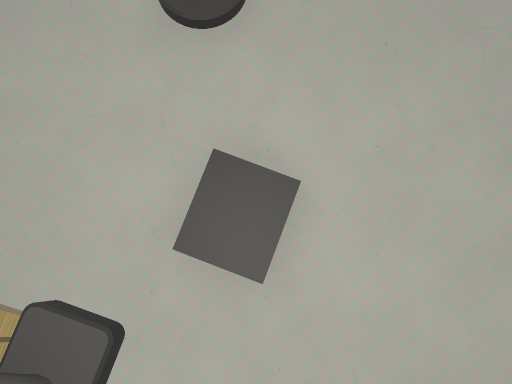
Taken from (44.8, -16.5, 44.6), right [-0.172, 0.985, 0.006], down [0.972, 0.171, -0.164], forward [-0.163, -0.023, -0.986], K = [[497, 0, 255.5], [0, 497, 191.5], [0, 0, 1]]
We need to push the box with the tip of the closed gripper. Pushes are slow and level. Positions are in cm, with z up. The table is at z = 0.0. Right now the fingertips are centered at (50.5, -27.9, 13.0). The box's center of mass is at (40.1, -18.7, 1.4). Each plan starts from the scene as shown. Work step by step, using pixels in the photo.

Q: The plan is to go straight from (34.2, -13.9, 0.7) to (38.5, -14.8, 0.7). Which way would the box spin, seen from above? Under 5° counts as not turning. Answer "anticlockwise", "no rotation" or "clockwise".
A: Center of mass: (238, 216)
Path: (301, 163) to (284, 208)
Looking along the push, its line passes 3.6 cm left of the center of mass.
Pushing on the left turns it clockwise.
Answer: clockwise

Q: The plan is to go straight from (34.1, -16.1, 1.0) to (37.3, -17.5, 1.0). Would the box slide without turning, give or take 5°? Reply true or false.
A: Center of mass: (238, 216)
Path: (278, 157) to (256, 189)
Looking along the push, its line passes 0.1 cm right of the center of mass.
That leaves almost no lever to turn it.
Answer: true

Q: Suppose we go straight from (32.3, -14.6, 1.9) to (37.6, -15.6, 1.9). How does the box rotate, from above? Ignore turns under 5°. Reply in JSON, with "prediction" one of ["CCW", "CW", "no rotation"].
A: Center of mass: (238, 216)
Path: (299, 138) to (277, 195)
Looking along the push, its line passes 2.6 cm left of the center of mass.
Pushing on the left turns it clockwise.
Answer: {"prediction": "CW"}
